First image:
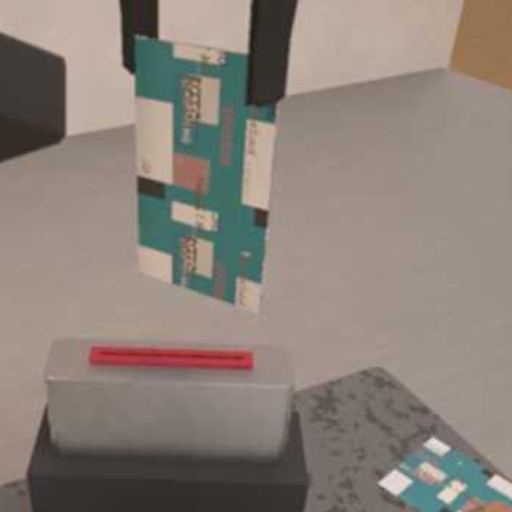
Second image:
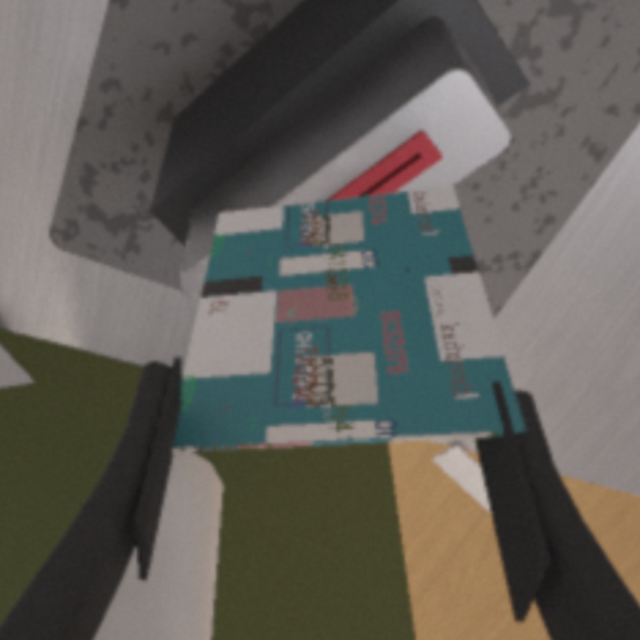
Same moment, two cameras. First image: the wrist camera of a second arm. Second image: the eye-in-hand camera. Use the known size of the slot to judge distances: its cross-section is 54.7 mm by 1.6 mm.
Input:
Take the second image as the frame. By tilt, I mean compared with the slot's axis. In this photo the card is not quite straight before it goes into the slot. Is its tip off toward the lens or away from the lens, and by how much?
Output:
Away from the lens, 2.3°
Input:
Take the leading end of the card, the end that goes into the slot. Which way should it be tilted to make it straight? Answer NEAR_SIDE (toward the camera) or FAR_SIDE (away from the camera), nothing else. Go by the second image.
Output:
NEAR_SIDE
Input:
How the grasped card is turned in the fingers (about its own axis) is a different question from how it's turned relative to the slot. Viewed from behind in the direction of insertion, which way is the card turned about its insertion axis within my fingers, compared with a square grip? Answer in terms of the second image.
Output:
Anticlockwise
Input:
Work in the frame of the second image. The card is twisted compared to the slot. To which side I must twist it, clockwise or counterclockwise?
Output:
Counterclockwise
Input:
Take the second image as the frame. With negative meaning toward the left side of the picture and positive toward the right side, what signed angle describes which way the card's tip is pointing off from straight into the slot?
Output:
+1.7°
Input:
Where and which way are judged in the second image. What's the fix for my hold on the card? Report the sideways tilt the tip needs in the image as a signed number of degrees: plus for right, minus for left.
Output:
-1.7°
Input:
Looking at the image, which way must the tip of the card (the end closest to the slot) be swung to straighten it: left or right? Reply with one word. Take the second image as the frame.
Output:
left
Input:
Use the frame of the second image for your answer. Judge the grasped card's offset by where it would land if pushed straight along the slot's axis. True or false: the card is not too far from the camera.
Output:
True
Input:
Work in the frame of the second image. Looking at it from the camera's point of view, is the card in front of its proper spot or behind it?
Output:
front
